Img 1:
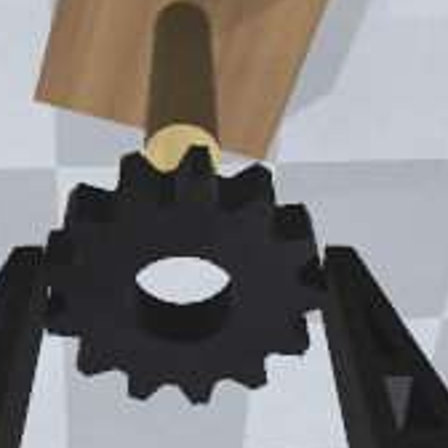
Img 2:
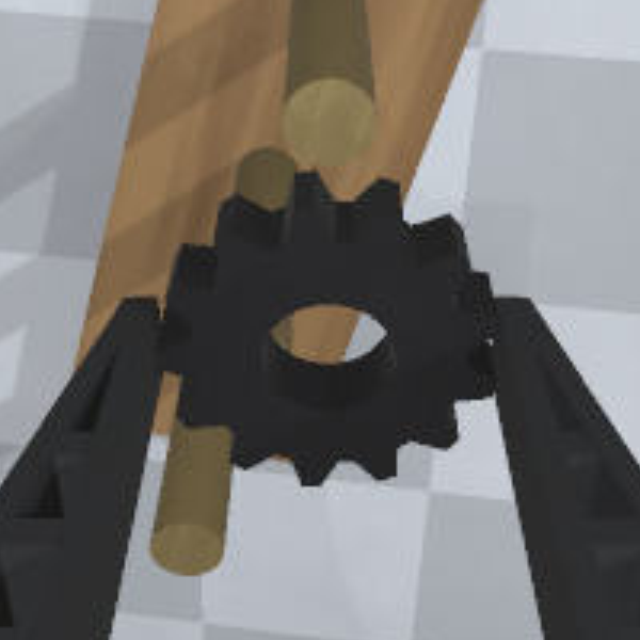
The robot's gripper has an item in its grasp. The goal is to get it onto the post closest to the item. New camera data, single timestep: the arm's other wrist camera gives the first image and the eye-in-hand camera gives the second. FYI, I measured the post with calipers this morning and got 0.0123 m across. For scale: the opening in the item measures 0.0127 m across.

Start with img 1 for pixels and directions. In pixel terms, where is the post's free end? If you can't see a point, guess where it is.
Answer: (181, 158)

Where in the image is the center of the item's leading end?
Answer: (182, 262)

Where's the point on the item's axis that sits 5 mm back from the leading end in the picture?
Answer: (182, 288)

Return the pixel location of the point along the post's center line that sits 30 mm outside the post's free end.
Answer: (181, 272)

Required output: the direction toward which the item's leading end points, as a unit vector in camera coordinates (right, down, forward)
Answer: [0.00, -0.50, 0.87]

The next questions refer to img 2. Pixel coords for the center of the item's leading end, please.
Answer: (328, 314)

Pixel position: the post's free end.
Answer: (329, 123)

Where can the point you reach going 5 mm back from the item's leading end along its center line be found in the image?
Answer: (328, 344)

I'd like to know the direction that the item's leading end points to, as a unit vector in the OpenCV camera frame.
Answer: [0.00, -0.49, 0.87]

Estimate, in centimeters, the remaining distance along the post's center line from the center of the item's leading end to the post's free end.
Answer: 3.44 cm

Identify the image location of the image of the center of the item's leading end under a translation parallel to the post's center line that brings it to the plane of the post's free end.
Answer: (328, 156)

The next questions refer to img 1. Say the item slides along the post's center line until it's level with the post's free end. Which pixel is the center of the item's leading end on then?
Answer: (183, 132)

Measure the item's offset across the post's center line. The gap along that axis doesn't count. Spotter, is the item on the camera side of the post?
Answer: Yes

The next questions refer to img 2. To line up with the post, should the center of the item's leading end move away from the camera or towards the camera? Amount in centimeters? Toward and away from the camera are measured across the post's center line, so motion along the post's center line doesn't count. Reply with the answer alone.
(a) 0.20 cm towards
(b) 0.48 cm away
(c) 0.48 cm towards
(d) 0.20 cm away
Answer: c
